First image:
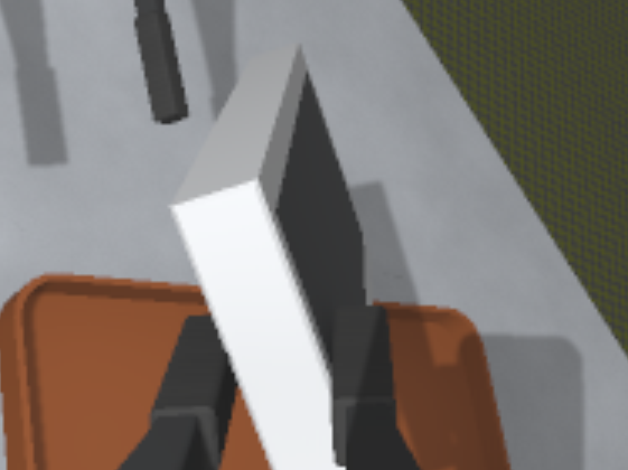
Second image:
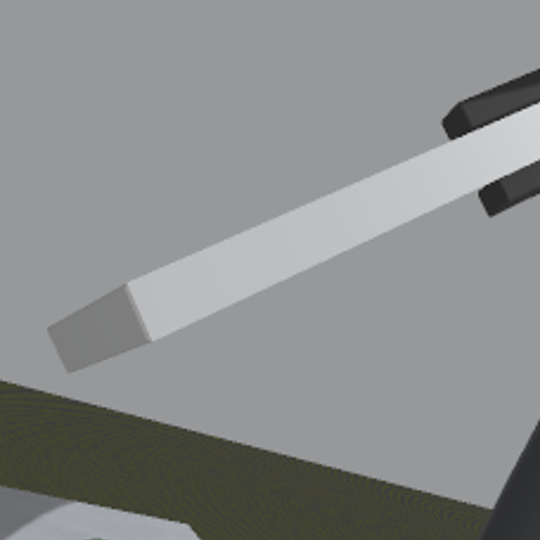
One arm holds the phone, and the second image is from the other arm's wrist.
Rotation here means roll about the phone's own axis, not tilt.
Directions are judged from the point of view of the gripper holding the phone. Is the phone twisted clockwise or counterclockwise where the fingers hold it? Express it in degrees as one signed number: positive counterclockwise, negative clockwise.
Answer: +15
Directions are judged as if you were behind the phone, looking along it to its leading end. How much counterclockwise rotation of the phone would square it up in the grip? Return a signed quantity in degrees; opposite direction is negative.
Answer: -15
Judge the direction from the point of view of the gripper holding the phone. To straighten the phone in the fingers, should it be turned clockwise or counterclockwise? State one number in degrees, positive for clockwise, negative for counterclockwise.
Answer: +15
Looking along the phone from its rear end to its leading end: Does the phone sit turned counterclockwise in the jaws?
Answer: Yes
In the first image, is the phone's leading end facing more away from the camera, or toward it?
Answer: Away
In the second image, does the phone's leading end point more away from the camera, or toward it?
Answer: Toward
